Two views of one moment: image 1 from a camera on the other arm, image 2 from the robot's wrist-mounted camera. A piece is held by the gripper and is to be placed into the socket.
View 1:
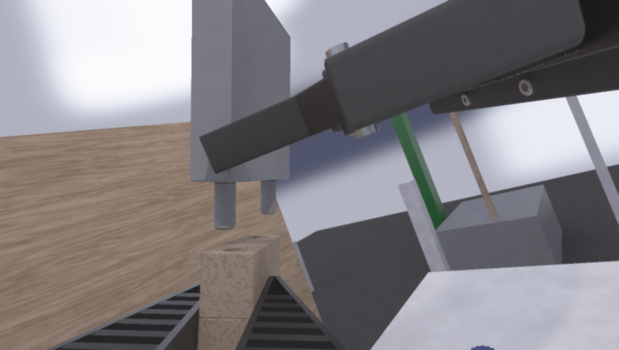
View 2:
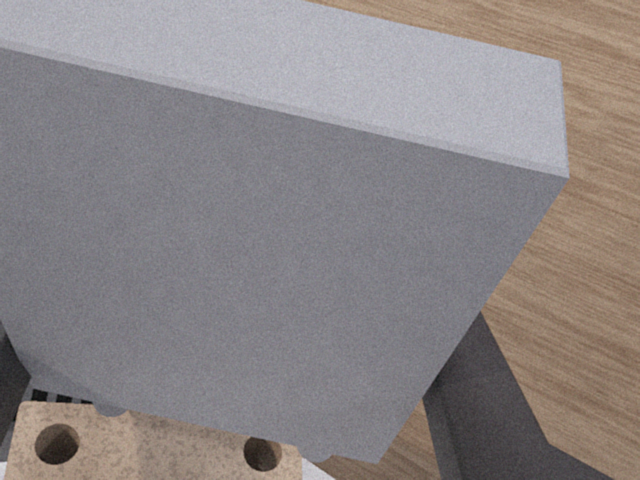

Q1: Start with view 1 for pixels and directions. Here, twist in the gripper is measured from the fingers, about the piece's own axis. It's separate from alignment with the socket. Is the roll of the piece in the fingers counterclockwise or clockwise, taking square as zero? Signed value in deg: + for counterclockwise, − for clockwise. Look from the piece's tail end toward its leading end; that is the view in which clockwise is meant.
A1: -12

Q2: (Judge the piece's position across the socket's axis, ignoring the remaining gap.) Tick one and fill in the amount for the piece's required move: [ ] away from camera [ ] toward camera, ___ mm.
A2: Toward camera, 7.6 mm

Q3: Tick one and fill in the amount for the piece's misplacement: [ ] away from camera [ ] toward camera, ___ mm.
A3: Away from camera, 7.6 mm

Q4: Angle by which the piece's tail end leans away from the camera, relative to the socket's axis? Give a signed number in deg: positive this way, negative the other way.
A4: -6

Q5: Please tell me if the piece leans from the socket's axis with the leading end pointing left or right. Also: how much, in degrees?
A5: 1° right

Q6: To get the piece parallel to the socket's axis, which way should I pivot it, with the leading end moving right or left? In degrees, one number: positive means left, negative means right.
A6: 1

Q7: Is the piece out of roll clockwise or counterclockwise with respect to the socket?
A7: clockwise
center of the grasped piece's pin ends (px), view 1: (249, 219)
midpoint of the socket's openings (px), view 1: (250, 242)
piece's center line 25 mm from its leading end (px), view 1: (250, 149)
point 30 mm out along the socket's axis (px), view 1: (253, 152)
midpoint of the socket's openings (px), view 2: (163, 448)
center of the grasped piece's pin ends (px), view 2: (214, 422)
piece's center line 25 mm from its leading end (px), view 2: (219, 352)
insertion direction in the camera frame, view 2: [-0.26, 0.58, 0.77]
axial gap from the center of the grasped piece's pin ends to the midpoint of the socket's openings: 6.9 mm
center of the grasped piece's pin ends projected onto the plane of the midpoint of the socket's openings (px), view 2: (208, 437)
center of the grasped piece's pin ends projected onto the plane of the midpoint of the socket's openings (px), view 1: (249, 239)

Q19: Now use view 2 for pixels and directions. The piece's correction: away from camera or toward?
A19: Toward the camera.
